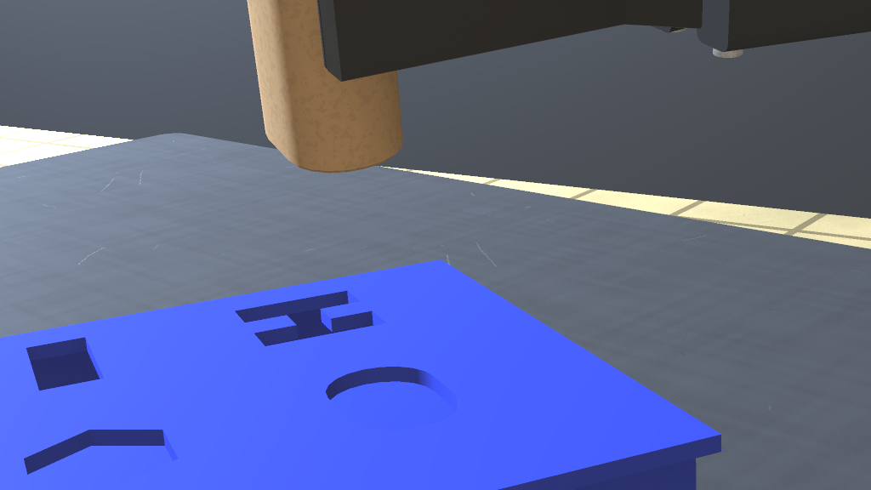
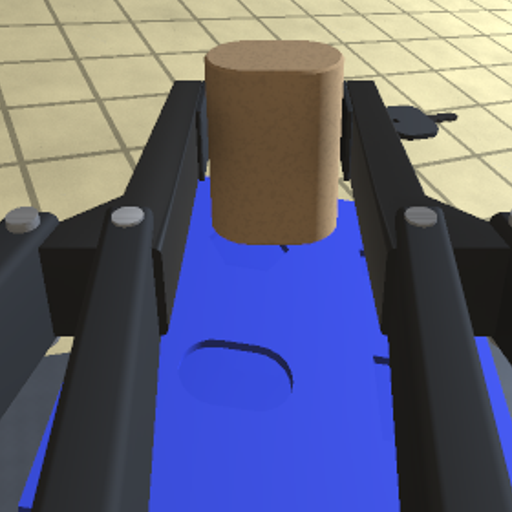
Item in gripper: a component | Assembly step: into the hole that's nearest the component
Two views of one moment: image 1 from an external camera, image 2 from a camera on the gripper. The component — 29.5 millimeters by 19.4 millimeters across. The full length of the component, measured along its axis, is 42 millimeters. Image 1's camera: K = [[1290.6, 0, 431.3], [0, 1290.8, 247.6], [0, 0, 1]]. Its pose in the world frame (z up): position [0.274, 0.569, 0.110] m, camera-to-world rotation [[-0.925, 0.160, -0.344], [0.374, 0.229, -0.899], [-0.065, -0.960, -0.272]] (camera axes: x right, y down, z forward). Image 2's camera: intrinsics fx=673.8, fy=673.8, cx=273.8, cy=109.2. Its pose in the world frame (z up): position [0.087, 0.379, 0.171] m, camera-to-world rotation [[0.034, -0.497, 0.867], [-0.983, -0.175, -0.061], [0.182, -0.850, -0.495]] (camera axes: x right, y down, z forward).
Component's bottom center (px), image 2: [274, 221]
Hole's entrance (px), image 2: [236, 373]
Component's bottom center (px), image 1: [333, 139]
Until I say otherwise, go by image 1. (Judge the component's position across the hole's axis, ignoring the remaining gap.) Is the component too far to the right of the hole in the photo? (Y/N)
N
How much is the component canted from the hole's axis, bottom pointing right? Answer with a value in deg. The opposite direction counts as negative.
1
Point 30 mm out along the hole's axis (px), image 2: [255, 292]
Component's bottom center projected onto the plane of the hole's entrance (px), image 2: [242, 355]
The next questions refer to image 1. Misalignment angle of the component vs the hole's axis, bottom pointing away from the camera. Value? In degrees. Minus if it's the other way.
12
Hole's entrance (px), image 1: [391, 396]
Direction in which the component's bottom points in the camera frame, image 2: [0.00, 0.91, 0.43]
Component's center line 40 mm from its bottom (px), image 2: [274, 63]
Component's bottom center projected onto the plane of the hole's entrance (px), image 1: [356, 401]
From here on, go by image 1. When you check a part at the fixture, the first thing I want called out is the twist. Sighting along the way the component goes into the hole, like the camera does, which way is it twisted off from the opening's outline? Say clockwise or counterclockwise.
counterclockwise
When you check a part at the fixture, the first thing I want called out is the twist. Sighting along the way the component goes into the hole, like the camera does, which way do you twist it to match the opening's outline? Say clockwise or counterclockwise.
clockwise
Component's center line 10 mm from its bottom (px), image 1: [327, 83]
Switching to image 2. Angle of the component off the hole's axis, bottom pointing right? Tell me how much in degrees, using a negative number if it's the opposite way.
11
